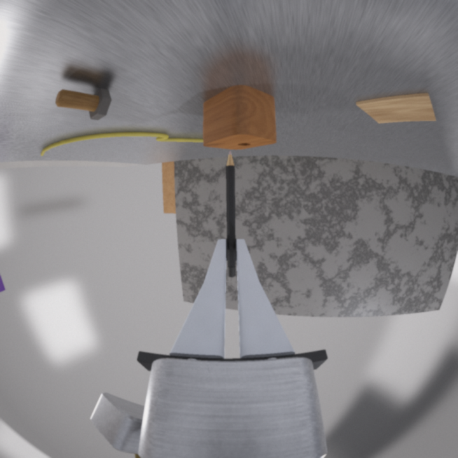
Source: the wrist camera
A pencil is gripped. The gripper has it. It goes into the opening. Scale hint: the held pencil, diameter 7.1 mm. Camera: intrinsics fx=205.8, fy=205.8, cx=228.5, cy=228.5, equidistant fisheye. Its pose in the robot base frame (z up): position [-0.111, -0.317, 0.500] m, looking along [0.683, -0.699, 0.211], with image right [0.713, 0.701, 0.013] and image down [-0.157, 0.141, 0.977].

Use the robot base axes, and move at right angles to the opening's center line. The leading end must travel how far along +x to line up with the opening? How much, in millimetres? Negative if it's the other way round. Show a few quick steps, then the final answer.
Move right ≈ 11.3 mm, along [0.68, 0.73, 0.00]
Move to the far side ≈ 7.3 mm, along [0.73, -0.68, 0.00]
x: 11.3 × 0.68 + 7.3 × 0.73 = 13.0 mm
=> 13.0
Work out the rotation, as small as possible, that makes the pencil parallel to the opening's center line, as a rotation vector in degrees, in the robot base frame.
[0, 0, 0]
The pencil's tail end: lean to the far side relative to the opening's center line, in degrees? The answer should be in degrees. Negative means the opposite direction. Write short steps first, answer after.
If it were straight, the pencil would be seen about 80° from end-on
It's seen about 80° from end-on
Its tail end leans 80 - 80 = 0°
=> 0
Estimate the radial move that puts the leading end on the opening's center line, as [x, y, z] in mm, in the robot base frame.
[13.0, 3.3, 0.0]
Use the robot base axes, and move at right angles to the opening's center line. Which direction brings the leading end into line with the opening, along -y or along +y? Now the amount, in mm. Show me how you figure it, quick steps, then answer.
Move right ≈ 11.3 mm, along [0.68, 0.73, 0.00]
Move to the far side ≈ 7.3 mm, along [0.73, -0.68, 0.00]
y: 11.3 × 0.73 + 7.3 × -0.68 = 3.3 mm
=> +y, 3.3 mm
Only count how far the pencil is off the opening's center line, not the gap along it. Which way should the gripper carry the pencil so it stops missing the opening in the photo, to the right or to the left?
It should carry it to the right.
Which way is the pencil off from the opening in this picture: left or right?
left
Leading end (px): [230, 150]
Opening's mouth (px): [244, 144]
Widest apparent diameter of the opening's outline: 13 px
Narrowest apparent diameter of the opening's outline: 2 px
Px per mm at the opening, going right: 1.2
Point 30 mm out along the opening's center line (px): [244, 180]
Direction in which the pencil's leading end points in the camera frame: [-0.01, -0.98, -0.21]
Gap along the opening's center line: 6.7 mm
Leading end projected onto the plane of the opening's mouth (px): [230, 142]
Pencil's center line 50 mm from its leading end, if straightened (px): [230, 213]
